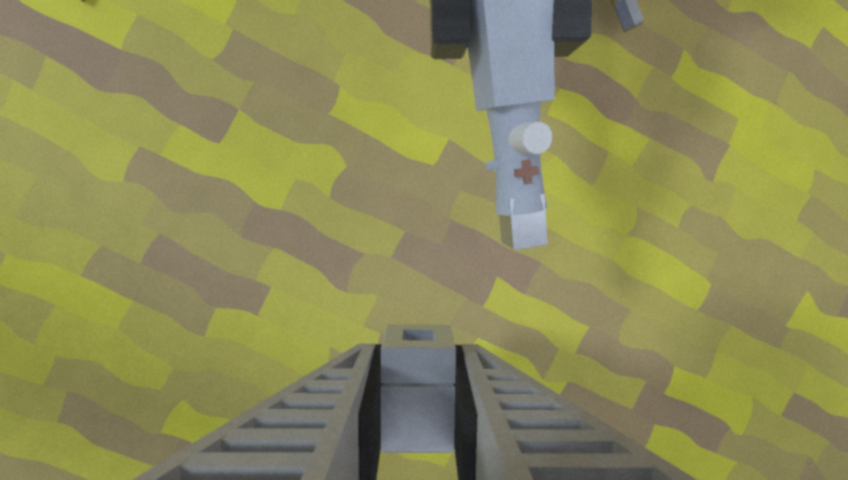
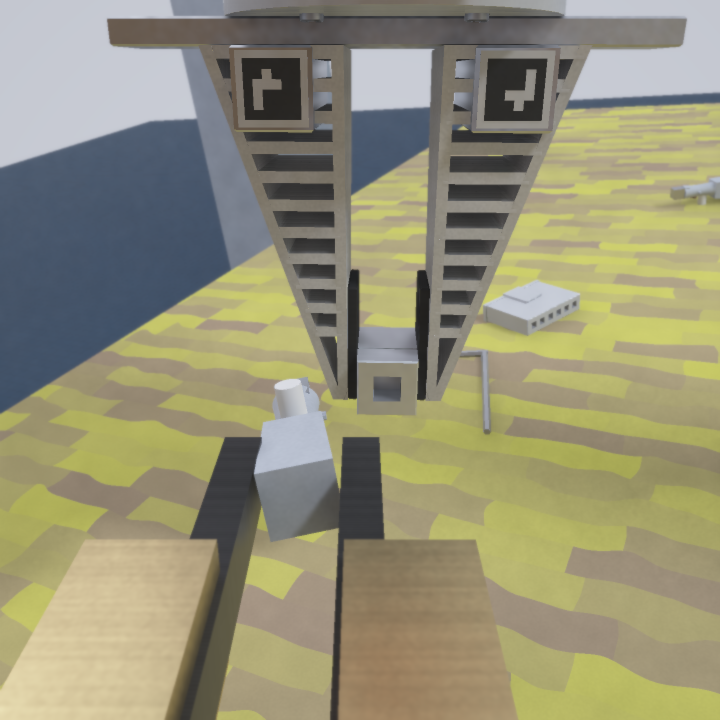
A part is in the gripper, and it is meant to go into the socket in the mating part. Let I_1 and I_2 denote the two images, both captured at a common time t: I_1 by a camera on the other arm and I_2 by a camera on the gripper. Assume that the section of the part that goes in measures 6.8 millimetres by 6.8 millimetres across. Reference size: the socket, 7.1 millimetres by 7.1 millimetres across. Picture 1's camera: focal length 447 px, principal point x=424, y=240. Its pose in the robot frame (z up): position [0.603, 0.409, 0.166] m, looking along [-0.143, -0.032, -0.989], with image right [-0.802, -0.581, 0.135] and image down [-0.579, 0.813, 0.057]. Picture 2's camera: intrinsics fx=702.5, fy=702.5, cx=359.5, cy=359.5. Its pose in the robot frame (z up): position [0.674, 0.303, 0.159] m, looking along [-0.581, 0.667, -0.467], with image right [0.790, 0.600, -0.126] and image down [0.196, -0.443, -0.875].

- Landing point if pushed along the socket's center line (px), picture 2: x=305, y=352
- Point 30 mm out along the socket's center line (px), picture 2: x=387, y=451
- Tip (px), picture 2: x=295, y=393
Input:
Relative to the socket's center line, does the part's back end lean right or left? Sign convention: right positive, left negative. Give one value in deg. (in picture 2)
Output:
+7.1
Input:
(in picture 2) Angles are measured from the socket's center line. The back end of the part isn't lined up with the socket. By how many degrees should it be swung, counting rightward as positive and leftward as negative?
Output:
-7.1°
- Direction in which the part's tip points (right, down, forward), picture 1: [0.13, 0.96, 0.24]
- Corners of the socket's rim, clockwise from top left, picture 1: x=403, y=329, x=433, y=329, x=434, y=340, x=402, y=340
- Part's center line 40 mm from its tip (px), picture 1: x=507, y=25
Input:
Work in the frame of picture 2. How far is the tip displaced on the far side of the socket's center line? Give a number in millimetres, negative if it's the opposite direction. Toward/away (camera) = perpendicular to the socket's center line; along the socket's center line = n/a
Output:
-7.6
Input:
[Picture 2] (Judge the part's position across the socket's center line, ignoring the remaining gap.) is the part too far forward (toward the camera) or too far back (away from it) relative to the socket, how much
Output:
too far forward, 7.6 mm
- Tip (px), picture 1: x=523, y=243
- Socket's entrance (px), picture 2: x=387, y=389
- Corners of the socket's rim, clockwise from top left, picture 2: x=373, y=376, x=401, y=376, x=400, y=401, x=373, y=401
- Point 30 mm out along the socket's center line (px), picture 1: x=419, y=200
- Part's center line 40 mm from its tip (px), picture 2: x=299, y=476
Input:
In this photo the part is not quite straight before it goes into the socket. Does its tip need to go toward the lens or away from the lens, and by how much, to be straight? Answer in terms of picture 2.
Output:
Toward the lens, 7.4°
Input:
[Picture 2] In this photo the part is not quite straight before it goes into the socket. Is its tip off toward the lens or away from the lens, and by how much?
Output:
Away from the lens, 7.4°
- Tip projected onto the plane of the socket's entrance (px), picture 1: x=519, y=351
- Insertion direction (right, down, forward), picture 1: [-0.01, 0.99, 0.12]
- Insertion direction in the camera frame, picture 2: [0.03, -0.41, 0.91]
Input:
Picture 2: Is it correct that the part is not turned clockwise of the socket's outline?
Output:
Yes
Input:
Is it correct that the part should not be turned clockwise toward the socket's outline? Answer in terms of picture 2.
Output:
No
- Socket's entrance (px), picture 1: x=418, y=334
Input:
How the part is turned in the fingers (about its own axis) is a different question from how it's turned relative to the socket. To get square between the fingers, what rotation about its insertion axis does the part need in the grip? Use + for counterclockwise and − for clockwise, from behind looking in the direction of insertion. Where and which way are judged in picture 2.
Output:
-9.7°
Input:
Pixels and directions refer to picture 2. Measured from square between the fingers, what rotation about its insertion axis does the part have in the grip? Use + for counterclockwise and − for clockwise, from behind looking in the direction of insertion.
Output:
9.7°
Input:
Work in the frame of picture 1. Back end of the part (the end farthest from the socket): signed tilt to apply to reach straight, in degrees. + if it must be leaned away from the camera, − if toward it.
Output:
7.4°
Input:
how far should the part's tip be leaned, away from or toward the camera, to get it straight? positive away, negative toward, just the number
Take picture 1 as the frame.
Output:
-7.4°
